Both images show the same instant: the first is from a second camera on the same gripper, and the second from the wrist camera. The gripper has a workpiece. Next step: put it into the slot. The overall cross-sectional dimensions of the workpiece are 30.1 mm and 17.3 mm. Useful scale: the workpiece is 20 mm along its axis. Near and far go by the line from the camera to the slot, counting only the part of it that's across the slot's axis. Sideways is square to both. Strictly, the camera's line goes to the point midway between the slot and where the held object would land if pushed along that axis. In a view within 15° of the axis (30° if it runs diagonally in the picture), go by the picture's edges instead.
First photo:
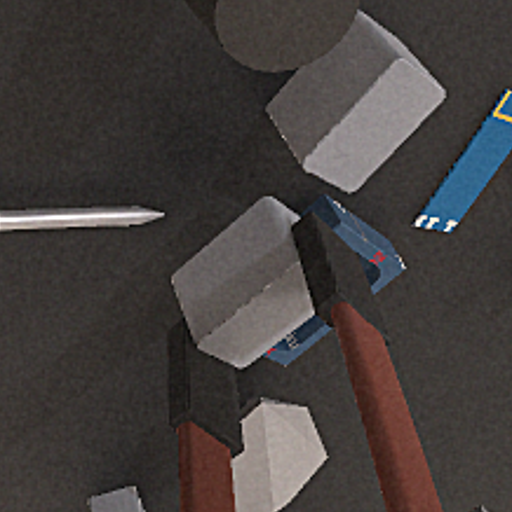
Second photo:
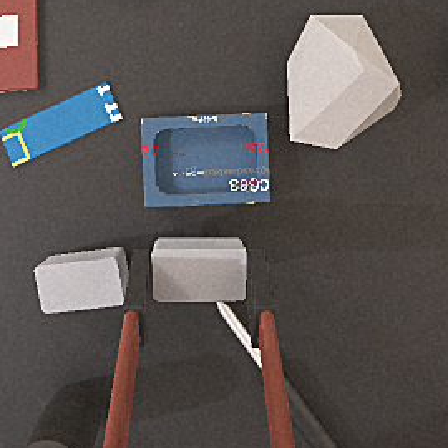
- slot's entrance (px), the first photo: (312, 301)
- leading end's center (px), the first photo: (239, 251)
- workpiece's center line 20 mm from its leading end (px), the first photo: (270, 318)
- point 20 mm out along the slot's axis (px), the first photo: (342, 361)
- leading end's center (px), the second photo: (198, 262)
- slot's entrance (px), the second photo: (205, 160)
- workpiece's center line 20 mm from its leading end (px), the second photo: (199, 275)
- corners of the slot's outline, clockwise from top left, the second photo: (152, 129), (255, 124), (258, 191), (155, 195)
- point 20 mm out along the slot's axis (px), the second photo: (206, 162)
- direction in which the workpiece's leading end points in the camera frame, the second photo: [-0.01, 0.01, 1.00]
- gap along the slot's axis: 0.32 cm
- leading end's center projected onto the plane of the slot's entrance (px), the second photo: (198, 260)
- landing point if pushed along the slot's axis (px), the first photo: (235, 241)

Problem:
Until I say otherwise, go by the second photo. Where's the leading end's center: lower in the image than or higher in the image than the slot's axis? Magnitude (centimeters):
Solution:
lower, 3.55 cm

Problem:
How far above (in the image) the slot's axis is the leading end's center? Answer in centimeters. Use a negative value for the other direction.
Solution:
-3.55

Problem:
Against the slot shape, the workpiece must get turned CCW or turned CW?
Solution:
CCW

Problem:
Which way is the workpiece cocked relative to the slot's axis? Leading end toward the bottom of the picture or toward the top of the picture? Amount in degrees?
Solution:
0 deg

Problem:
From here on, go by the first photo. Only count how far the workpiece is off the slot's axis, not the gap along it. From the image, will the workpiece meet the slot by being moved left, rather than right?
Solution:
No
